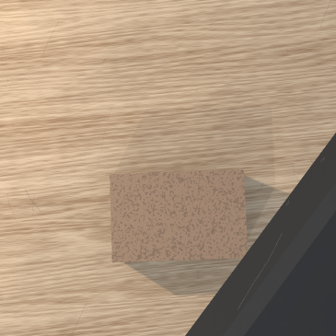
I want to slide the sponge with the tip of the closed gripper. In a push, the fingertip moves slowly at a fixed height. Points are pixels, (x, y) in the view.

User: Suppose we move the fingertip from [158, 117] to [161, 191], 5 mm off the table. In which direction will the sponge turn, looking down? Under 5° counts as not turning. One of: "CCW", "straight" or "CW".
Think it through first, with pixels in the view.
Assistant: In the view, it goes mostly down.
The center of mass is at [177, 214].
The push's line passes left of the center of mass.
Pushing down, left of the center of mass, turns it counterclockwise.
Answer: CCW
